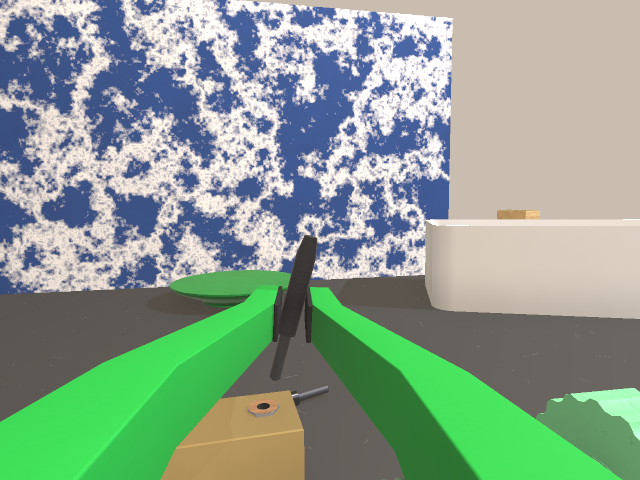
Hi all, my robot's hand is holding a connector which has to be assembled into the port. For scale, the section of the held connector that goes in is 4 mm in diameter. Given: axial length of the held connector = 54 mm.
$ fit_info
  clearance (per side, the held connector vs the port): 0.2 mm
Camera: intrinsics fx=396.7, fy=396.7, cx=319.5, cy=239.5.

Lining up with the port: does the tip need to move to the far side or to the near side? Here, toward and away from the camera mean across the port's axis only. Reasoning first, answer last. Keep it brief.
Tip at (274, 378), port at (263, 406)
Gap along the axis ≈ 4.9 mm
Pushed straight in, it lands at (274, 391)
Its miss has a component of 13.9 px to the far side
Scale that way ≈ 1.37 px/mm
Offset = 13.9 / 1.37 = 10.1 mm
=> Near side
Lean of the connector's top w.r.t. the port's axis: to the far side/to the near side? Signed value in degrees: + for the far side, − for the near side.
-4
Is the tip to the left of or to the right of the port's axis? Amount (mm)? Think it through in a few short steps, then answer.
Tip at (274, 378), port at (263, 406)
Gap along the axis ≈ 4.9 mm
Pushed straight in, it lands at (274, 391)
Its miss has a component of 11.8 px right
Scale that way ≈ 2.87 px/mm
Offset = 11.8 / 2.87 = 4.1 mm
=> Right, 4.1 mm
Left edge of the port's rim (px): (256, 406)
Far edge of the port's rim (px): (263, 403)
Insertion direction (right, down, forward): [0.01, 1.00, 0.09]
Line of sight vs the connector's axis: 63°
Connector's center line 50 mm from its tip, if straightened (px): (271, 242)
